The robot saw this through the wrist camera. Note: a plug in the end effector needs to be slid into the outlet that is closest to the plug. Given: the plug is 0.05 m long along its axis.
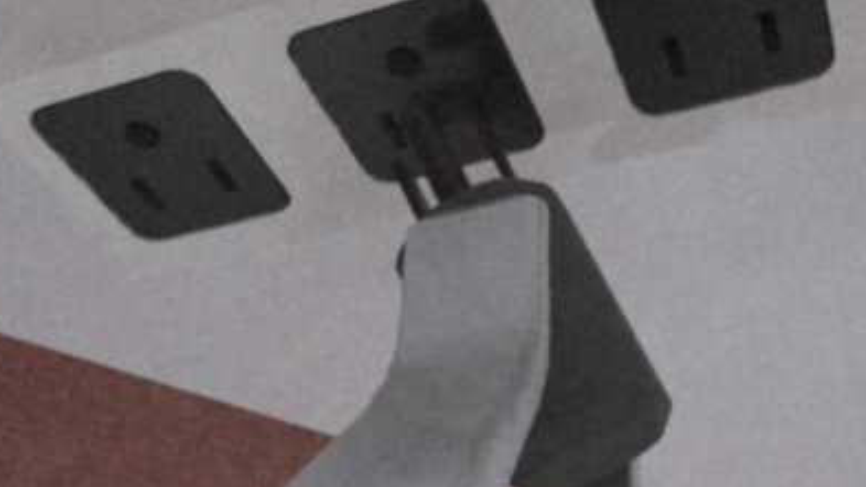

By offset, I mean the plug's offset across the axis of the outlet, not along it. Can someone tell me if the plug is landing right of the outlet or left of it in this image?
It's landing right of it.
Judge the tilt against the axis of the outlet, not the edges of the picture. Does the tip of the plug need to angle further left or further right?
Further right
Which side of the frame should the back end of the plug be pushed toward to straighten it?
Left
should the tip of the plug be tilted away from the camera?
yes
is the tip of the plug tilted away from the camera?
no
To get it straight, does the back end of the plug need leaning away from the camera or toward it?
Toward the camera
